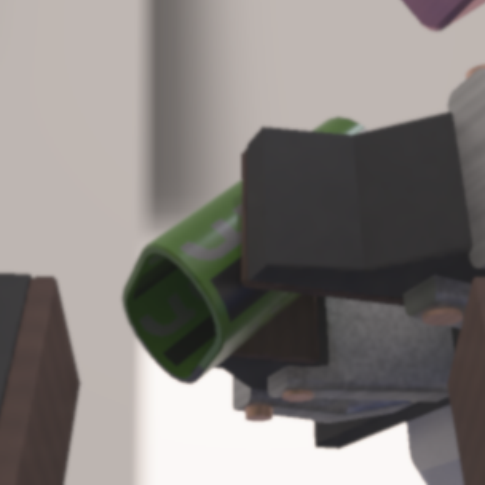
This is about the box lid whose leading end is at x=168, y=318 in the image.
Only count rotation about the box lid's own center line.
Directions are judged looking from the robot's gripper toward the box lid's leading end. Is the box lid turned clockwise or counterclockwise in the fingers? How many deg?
Clockwise, 7°
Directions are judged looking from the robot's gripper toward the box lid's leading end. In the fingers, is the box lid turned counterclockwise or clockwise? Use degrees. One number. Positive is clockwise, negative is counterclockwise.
7
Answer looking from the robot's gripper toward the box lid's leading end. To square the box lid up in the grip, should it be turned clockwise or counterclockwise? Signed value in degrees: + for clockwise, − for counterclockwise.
-7
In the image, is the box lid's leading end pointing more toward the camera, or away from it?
Toward
